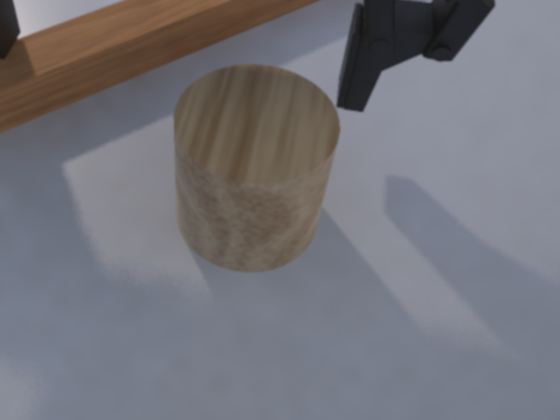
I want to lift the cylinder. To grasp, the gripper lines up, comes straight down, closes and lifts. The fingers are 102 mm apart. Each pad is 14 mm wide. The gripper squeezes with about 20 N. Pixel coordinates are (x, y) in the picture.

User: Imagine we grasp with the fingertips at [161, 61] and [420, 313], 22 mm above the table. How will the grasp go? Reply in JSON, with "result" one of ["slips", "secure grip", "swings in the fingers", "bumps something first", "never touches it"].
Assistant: {"result": "secure grip"}
